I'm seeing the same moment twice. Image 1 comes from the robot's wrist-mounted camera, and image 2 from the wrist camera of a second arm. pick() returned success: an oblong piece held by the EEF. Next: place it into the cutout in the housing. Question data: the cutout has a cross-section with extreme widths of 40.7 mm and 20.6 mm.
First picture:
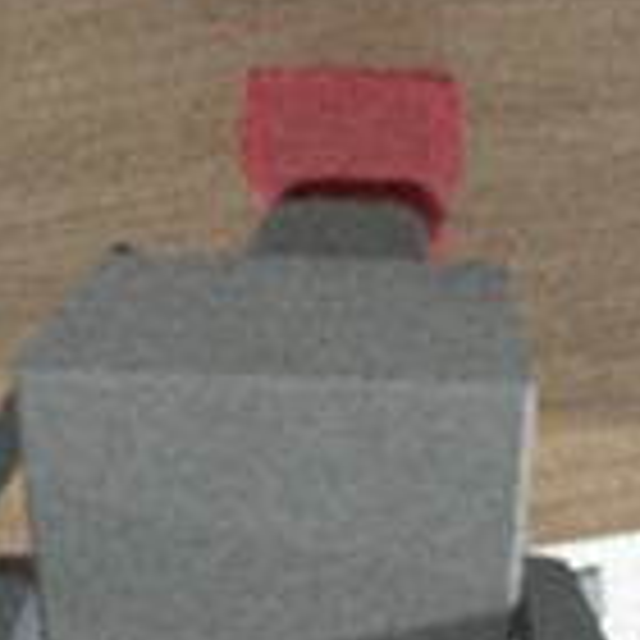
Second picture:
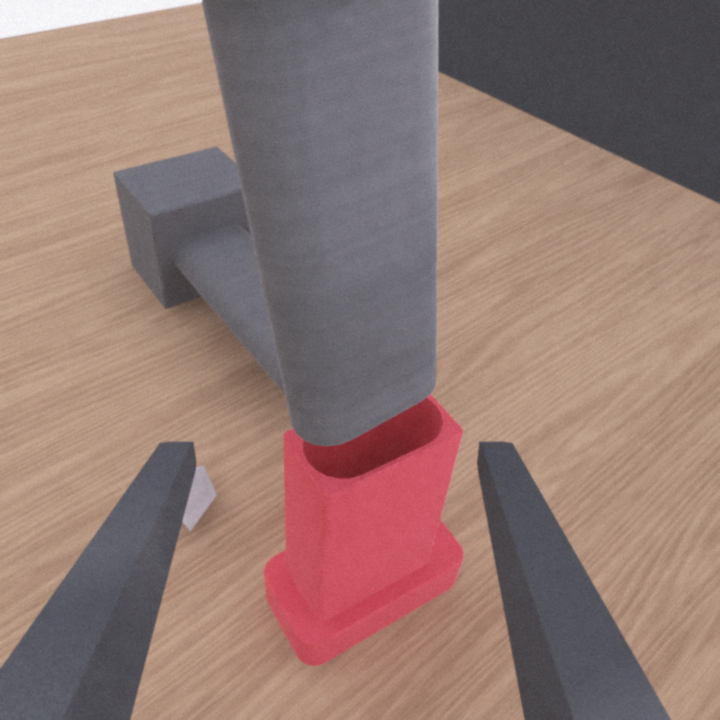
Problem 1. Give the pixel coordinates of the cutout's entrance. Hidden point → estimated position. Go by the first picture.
(357, 218)
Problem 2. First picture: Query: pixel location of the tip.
(341, 244)
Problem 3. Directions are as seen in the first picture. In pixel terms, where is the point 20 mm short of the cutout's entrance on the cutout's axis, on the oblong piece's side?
(362, 250)
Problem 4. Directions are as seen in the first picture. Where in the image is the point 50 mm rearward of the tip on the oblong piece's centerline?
(326, 319)
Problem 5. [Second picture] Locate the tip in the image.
(364, 396)
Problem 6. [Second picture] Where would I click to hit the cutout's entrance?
(374, 431)
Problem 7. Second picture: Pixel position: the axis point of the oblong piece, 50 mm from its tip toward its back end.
(347, 221)
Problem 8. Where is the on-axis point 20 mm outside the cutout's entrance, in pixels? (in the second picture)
(381, 379)
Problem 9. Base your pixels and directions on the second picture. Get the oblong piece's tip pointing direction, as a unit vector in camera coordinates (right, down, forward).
[0.07, 0.73, 0.68]
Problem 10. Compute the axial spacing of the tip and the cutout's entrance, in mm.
16.2 mm
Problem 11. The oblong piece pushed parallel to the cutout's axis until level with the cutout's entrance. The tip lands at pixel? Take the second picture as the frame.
(360, 438)
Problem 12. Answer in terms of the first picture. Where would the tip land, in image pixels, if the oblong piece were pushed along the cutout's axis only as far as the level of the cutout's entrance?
(338, 218)
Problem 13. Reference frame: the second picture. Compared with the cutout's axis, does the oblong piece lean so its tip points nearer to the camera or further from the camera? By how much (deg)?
Nearer, 1°
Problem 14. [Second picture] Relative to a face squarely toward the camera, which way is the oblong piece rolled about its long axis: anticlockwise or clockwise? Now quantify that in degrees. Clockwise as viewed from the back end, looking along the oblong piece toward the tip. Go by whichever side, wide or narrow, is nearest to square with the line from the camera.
Anticlockwise, 30°
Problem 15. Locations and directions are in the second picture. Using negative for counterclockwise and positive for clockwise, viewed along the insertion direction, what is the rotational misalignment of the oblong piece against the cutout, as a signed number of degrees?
-2°
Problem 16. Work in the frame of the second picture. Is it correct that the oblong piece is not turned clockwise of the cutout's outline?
Yes
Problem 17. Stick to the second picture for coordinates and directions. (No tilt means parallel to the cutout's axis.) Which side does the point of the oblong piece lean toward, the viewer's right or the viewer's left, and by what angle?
The viewer's right, 8°
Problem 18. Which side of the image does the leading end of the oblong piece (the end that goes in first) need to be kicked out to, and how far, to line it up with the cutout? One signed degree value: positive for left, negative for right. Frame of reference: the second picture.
8°
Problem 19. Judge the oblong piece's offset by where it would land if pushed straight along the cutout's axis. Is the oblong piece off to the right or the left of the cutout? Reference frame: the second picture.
It's off to the left.
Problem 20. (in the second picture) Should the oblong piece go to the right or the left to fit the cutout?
It should go to the right.
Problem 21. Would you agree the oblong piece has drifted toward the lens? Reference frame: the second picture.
Yes
